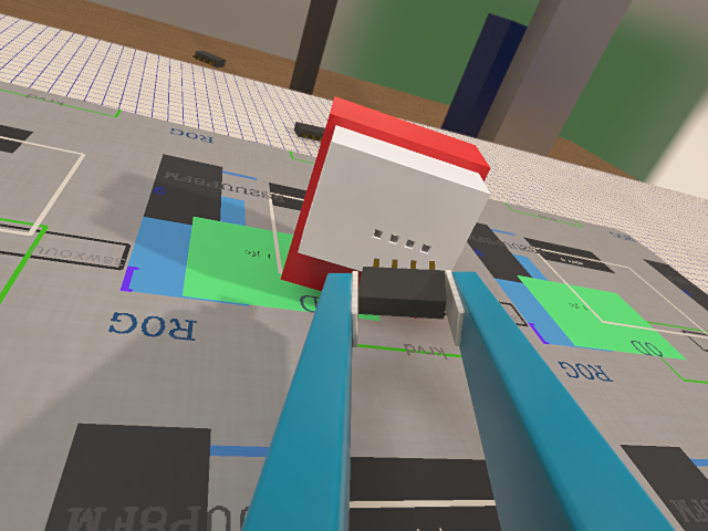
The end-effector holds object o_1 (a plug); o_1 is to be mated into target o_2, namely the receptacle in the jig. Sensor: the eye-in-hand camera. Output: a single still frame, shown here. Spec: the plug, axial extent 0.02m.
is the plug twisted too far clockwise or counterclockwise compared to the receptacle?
counterclockwise
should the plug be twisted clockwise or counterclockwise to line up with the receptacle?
clockwise
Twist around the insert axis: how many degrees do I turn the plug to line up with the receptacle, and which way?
20°, clockwise
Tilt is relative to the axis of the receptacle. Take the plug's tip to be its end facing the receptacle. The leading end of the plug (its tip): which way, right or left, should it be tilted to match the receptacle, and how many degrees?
Left, 6°
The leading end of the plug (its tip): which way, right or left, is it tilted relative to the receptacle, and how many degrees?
Right, 6°
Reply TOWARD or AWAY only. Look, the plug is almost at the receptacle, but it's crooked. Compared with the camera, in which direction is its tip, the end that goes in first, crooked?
TOWARD
